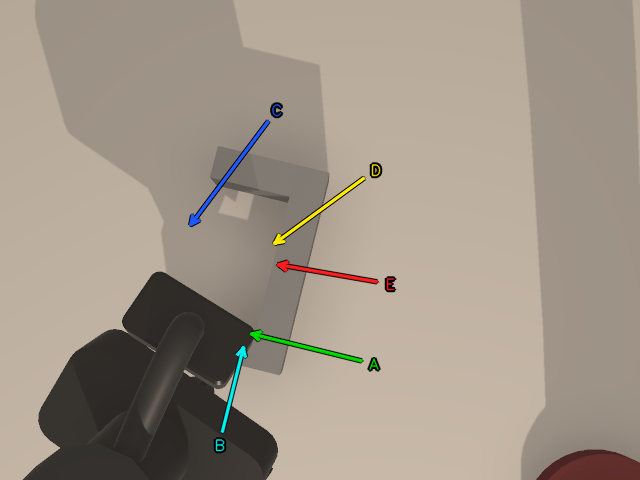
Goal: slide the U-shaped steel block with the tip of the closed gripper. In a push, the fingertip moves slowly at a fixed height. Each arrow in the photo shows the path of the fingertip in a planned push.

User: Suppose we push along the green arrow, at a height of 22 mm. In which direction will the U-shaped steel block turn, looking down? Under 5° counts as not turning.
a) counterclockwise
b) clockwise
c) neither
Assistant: b
